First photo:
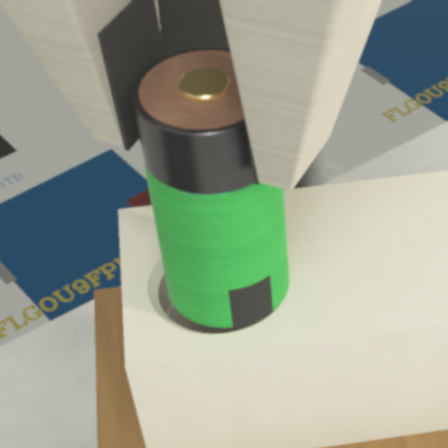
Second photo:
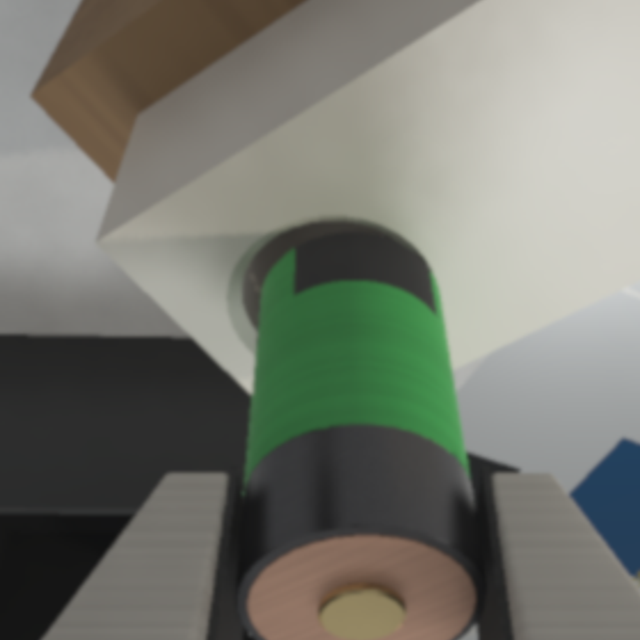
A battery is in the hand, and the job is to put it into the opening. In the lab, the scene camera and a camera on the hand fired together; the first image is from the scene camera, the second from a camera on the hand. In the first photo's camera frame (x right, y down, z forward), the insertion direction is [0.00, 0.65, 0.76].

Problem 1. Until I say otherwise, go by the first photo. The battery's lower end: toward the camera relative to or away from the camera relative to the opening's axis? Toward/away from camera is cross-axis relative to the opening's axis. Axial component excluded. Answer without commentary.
toward
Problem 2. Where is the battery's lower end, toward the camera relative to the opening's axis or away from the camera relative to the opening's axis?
toward
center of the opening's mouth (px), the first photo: [218, 281]
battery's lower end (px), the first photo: [228, 283]
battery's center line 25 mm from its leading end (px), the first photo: [217, 194]
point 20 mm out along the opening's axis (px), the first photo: [208, 211]
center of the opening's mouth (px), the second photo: [333, 305]
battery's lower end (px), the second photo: [350, 306]
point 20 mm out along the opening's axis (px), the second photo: [333, 402]
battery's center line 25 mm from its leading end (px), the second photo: [355, 431]
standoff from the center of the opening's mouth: 0.2 mm
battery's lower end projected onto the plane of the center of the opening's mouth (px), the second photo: [350, 305]
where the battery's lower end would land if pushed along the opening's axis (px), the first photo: [229, 284]
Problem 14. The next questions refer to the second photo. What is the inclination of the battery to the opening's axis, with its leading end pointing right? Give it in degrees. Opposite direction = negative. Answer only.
0
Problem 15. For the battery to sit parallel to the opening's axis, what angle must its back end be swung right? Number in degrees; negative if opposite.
0
